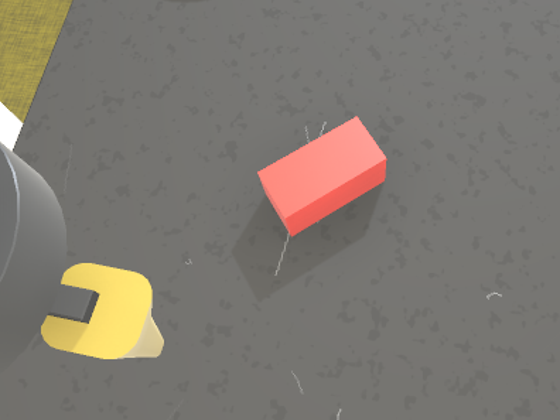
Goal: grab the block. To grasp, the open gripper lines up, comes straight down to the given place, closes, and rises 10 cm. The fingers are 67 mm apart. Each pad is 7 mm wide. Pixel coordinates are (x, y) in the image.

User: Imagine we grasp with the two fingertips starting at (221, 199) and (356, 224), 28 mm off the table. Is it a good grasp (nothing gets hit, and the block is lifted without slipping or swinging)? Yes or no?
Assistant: No
